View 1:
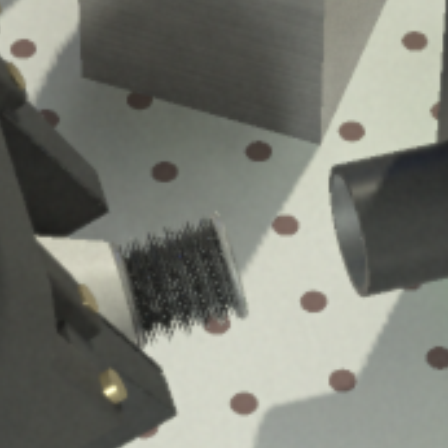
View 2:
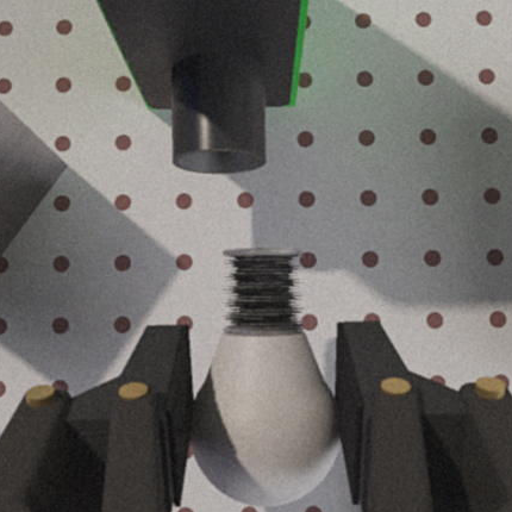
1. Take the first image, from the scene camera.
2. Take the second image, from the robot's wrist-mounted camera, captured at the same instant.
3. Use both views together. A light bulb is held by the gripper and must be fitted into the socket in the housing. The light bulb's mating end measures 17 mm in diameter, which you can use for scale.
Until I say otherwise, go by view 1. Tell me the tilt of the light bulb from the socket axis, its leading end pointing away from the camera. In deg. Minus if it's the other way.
-6

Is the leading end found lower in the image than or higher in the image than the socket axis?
lower

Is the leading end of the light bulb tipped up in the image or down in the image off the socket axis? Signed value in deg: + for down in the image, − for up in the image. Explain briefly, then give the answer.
Leading end at (233, 264)
10 mm back along its center line: (168, 283)
If it were straight, that would be at (168, 279)
The difference has a component of 4.4 px down in the image
At about 6.81 px/mm, that's 4.4 / 6.81 = 0.6 mm
Its rear end leans asin(0.6 / 10) = 3° that way, so its leading end points up in the image
=> -3

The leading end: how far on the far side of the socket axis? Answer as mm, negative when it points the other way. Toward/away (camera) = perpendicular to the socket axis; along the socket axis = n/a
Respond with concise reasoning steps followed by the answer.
View 1: leading end at (233, 264), socket at (348, 231)
View 2: leading end at (262, 249), socket at (219, 162)
Let g be the gap along the axis, d the offset away from view 1's camera, and s the offset downward in view 1
s ≈ 1.1 mm
In view 1 it looks 17.8 mm out along the axis: 0.98 g + 0.2 d = 17.8
In view 2 it looks 8.5 mm across the axis (right is positive): -0.55 d + 0.83 s = 8.5
Solving: g = 21.0 mm, d = -13.8 mm
=> -13.8
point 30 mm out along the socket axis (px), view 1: (159, 274)
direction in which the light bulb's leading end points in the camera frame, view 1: [0.95, -0.28, 0.13]
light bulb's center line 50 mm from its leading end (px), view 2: (265, 494)
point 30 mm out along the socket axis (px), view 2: (221, 298)
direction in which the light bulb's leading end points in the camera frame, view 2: [-0.01, -1.00, -0.02]
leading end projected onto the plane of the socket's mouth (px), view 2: (260, 147)
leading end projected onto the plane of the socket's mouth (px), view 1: (368, 234)
